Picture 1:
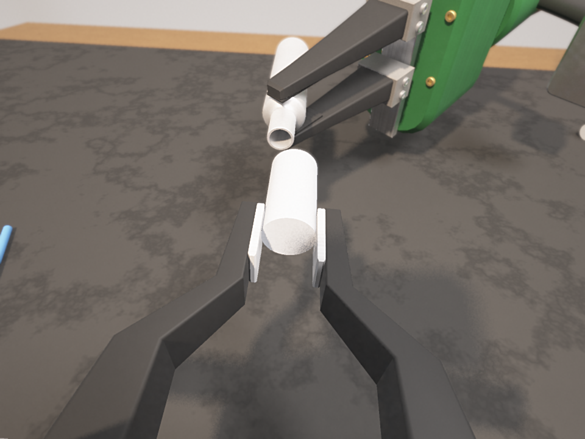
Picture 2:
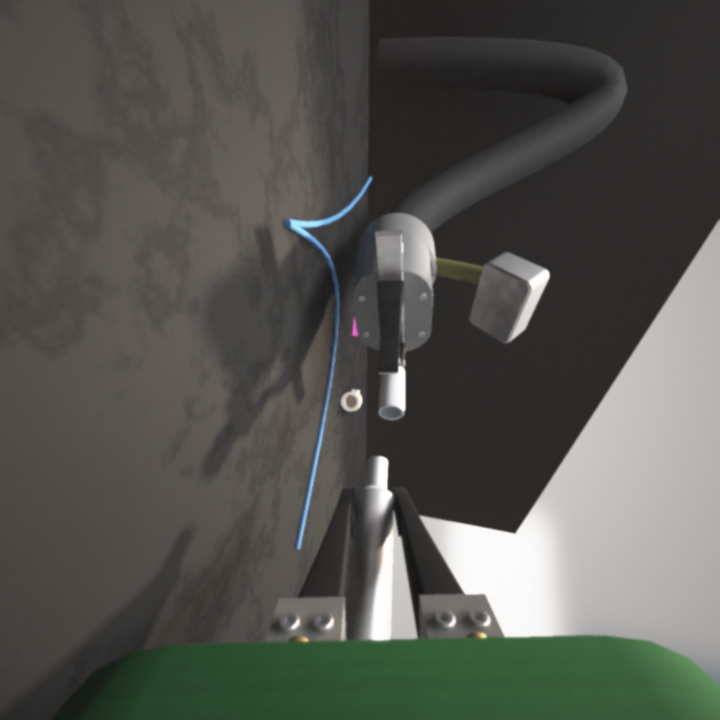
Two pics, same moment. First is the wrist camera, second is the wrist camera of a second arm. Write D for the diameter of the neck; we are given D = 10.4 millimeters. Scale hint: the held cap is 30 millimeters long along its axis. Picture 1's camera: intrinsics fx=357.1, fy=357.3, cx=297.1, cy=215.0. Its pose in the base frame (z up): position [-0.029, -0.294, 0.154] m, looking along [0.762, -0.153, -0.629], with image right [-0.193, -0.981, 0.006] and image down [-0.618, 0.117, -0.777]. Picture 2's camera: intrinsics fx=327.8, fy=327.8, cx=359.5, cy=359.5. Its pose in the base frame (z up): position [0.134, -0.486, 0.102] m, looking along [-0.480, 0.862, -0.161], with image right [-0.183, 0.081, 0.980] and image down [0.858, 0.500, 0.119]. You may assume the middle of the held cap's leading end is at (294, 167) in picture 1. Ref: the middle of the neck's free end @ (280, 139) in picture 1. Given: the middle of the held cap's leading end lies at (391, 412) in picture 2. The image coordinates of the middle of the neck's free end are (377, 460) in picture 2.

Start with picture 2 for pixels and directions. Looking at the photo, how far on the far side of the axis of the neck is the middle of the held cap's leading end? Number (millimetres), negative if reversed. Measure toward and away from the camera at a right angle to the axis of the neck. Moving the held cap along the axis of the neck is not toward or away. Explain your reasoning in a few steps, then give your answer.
Picture 2: leading end at (391, 412), neck at (377, 460)
Picture 1: leading end at (294, 167), neck at (280, 139)
Let g be the gap along the axis, d the offset away from picture 2's camera, and s the offset to the right in picture 2
s ≈ 5.8 mm
In picture 2 it looks 26.1 mm out along the axis: 0.9 g - 0.45 d + 0.01 s = 26.1
In picture 1 it looks 5.8 mm across the axis (right is positive): -0.99 d - 0.17 s = 5.8
Solving: g = 25.5 mm, d = -6.9 mm
So: -6.9
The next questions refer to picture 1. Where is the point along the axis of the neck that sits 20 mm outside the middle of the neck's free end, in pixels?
(275, 171)
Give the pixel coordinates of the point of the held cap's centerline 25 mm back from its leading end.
(289, 224)
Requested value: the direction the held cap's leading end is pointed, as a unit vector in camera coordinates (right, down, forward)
[0.05, -0.70, 0.71]
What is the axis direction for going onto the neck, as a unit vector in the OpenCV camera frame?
[0.05, -0.70, 0.71]
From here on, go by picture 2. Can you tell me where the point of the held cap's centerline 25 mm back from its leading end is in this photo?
(392, 378)
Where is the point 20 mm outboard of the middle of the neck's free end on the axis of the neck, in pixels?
(379, 427)
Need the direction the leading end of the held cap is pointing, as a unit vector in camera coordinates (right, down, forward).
[-0.10, 0.72, -0.68]
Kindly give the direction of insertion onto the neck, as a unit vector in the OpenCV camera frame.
[-0.10, 0.72, -0.68]
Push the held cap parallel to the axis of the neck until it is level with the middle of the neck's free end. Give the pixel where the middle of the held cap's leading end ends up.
(389, 455)
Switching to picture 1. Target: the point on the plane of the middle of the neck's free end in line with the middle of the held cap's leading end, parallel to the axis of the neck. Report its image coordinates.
(298, 125)
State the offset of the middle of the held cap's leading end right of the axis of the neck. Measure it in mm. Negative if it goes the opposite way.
6.1
